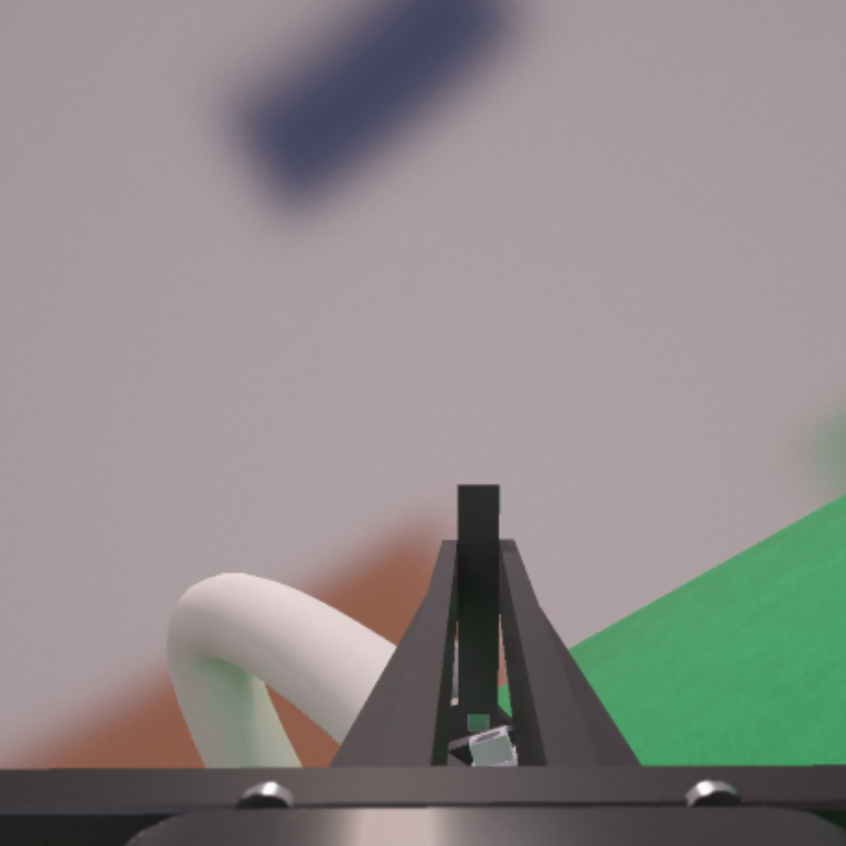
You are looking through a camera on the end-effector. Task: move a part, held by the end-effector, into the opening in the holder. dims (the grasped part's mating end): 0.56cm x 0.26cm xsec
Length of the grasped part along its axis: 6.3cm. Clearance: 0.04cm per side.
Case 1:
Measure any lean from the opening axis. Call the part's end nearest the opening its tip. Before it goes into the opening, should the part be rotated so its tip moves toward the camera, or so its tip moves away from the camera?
It should be rotated so its tip moves toward the camera.
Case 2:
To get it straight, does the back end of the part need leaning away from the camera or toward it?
Away from the camera
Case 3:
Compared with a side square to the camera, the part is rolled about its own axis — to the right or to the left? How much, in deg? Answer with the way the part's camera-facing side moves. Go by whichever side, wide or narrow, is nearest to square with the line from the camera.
Hard to tell from this view: probably between 16° left and 24° right. I'd look again from closer, or from another side.
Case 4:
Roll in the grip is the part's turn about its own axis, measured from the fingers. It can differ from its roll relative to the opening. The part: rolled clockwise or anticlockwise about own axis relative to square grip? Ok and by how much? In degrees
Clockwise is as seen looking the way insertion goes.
Unclear from this view: somewhere between 24° clockwise and 16° anticlockwise. I'd look again from closer, or from another side.
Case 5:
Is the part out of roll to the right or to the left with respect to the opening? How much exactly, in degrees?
Unclear from this view: probably between 26° left and 14° right. A closer look or another angle would help.
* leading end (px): [478, 729]
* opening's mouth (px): [487, 736]
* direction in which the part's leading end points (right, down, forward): [0.00, 0.99, 0.15]
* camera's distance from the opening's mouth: 18.1 cm
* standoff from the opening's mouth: 2.1 mm
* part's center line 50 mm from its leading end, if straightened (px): [418, 542]
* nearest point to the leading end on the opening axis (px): [485, 728]
